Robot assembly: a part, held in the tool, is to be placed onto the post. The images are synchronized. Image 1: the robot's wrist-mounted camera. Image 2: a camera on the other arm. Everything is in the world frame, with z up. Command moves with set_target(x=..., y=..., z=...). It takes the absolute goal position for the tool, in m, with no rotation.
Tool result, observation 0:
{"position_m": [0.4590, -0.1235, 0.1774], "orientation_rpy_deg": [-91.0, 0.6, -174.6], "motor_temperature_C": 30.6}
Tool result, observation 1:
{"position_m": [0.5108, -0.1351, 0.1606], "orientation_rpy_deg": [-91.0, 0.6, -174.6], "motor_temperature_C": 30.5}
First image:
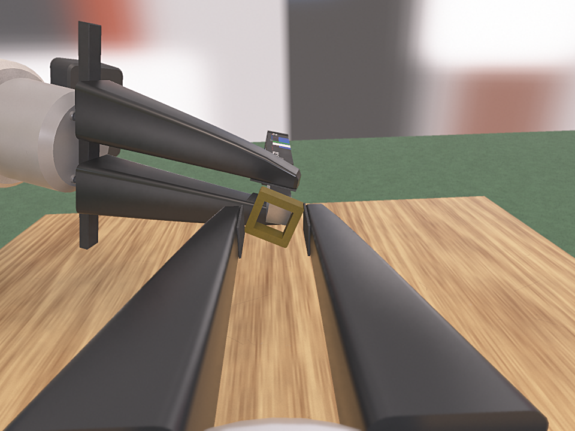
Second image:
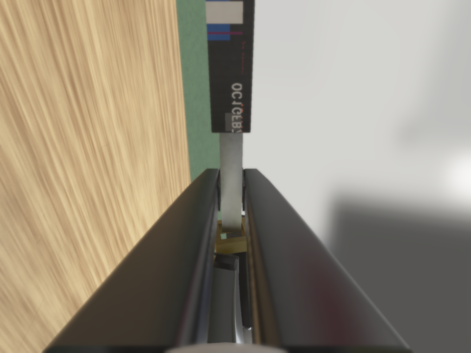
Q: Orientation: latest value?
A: [-91.0, 0.6, -174.6]
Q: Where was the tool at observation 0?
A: [0.4590, -0.1235, 0.1774]
